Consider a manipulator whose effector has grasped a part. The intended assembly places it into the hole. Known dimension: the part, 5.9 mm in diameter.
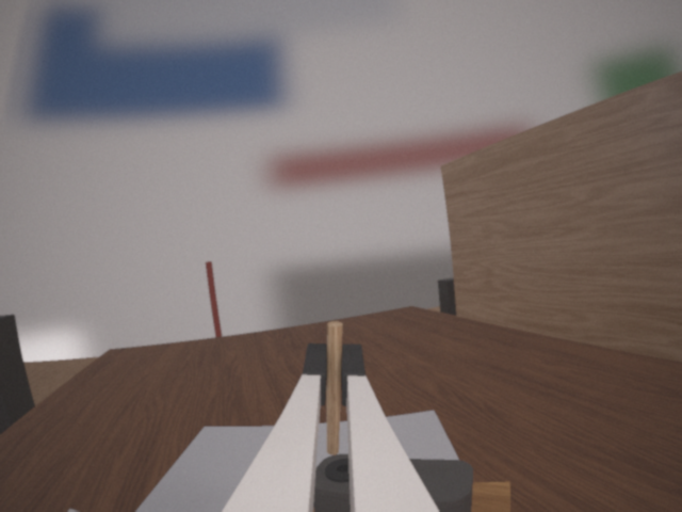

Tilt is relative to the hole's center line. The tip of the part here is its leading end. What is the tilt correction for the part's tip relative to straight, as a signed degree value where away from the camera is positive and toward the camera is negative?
-11°
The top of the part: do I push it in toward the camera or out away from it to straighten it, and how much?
Out away from the camera, 11 degrees
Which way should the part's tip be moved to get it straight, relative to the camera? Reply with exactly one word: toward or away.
toward
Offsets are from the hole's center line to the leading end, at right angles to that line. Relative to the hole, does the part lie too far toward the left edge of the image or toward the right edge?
It lies too far toward the left edge.
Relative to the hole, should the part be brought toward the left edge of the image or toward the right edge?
It should be brought toward the right edge.
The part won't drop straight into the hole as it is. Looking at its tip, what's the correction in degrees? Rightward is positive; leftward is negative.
+7°
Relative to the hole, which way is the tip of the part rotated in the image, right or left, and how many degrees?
Left, 7 degrees
